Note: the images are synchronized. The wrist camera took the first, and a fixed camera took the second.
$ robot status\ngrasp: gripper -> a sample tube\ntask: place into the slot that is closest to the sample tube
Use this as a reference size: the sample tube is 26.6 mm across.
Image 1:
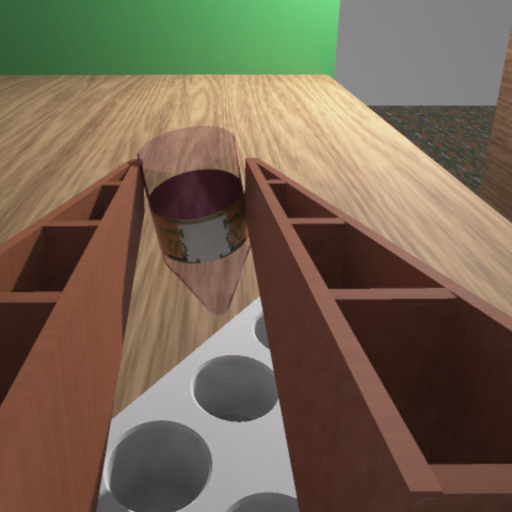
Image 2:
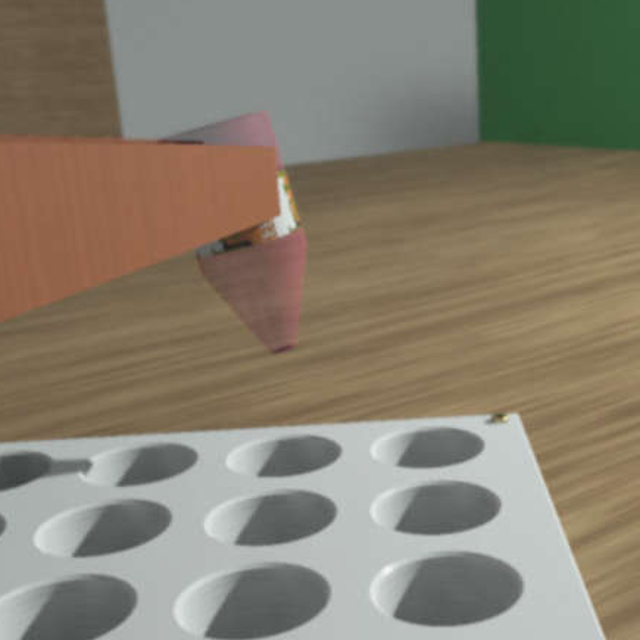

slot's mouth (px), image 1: (235, 385)
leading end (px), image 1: (219, 307)
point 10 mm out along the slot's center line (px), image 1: (236, 360)
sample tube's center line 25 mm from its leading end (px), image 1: (205, 243)
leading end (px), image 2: (283, 349)
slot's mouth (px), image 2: (284, 454)
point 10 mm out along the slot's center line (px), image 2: (281, 417)
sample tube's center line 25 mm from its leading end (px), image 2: (252, 254)
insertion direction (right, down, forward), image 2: [0.04, 0.95, 0.32]
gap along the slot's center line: 25.6 mm
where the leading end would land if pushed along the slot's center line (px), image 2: (291, 443)
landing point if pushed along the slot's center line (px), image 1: (218, 373)

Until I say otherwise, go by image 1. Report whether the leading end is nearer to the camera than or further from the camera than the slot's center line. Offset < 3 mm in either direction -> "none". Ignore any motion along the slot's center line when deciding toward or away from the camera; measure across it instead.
further

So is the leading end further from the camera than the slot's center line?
yes

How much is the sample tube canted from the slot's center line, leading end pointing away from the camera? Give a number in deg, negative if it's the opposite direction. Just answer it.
+8.9

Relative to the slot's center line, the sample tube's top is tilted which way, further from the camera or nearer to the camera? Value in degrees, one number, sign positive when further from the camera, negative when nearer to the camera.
-8.9

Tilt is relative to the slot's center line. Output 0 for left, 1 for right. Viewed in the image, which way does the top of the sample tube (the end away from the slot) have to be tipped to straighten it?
1

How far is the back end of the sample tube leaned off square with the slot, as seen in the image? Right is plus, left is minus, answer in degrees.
-9.1°

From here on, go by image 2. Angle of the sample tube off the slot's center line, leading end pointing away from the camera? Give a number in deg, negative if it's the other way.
-3.9

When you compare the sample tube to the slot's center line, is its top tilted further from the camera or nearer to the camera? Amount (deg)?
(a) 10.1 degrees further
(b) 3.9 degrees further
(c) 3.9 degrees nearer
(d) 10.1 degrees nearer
b
